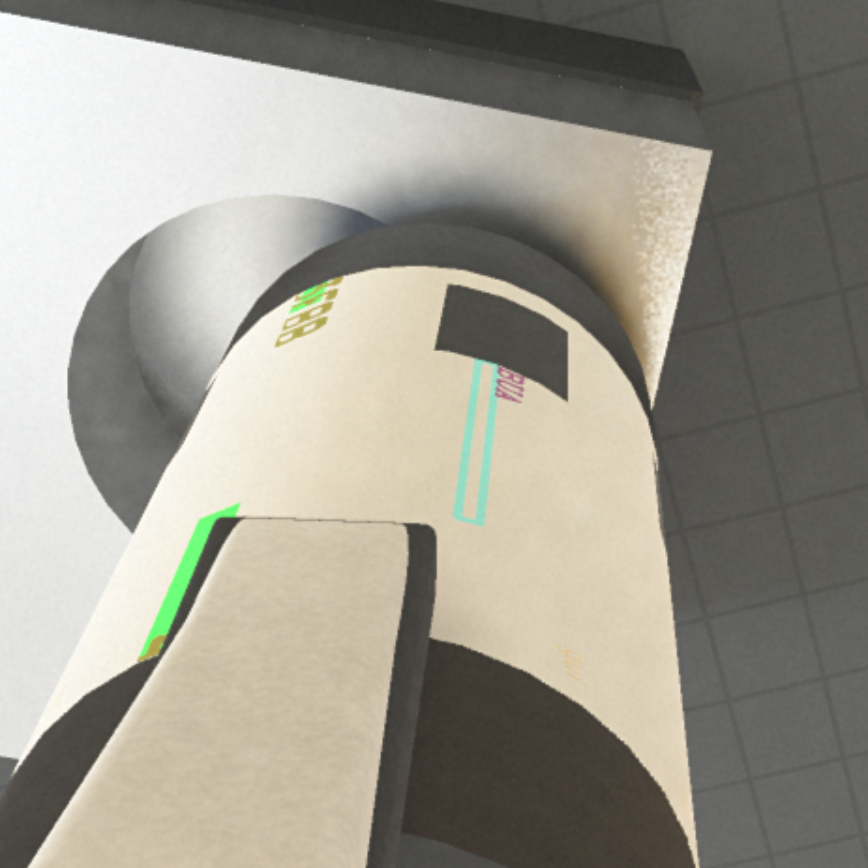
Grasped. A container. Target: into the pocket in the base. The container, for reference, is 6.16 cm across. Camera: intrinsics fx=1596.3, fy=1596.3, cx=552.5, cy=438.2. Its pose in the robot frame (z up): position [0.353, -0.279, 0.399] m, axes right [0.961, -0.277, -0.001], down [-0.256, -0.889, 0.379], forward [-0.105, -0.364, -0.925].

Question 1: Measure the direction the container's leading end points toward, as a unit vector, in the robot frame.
[0.03, 0.06, -1.00]

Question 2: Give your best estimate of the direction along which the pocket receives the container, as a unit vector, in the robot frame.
[0.00, 0.00, -1.00]

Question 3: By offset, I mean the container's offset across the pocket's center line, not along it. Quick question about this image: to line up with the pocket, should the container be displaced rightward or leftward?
It should be displaced leftward.

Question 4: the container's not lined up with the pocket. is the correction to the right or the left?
to the left

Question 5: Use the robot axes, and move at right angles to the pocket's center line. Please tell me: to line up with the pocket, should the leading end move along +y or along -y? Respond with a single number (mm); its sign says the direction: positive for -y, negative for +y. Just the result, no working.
-7.3

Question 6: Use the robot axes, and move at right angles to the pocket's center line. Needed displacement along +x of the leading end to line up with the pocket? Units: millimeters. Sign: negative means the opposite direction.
-20.4

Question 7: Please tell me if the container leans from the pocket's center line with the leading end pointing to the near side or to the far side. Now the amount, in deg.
near side, 4°

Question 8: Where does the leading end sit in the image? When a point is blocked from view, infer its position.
(435, 425)

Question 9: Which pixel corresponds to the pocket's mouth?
(286, 408)

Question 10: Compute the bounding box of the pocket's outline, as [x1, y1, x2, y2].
[67, 195, 503, 600]

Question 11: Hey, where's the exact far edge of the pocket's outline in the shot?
(233, 591)

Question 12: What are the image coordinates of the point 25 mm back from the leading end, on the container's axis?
(420, 509)

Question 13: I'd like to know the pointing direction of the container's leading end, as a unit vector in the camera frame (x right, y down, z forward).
[0.01, -0.44, 0.90]

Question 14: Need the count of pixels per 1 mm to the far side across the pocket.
6.4

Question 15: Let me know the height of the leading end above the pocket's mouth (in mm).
3.1 mm

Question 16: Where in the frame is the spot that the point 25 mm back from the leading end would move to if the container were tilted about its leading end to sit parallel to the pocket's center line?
(422, 498)

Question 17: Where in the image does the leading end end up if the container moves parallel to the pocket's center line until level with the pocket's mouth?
(437, 417)

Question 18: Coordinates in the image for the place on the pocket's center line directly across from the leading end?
(282, 416)
